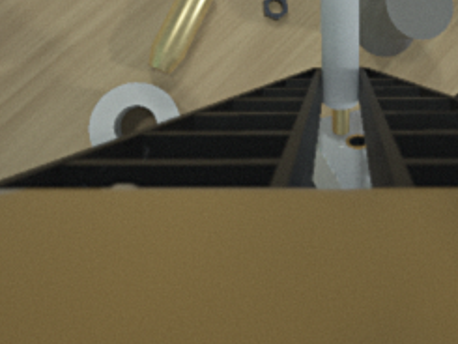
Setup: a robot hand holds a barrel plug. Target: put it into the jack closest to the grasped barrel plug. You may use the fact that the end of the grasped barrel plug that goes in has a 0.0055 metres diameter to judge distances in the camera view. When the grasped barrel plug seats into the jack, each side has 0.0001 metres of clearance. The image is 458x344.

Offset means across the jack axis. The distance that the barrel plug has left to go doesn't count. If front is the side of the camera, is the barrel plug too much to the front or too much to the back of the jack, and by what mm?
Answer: Too much to the back, 2 mm.
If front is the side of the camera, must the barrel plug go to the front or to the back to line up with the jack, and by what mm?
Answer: To the front, 2 mm.
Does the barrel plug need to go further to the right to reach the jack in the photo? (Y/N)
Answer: Y
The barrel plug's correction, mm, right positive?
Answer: 5 mm
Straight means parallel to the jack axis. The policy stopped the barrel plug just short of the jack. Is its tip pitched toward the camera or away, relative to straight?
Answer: Its tip is pitched toward the camera.
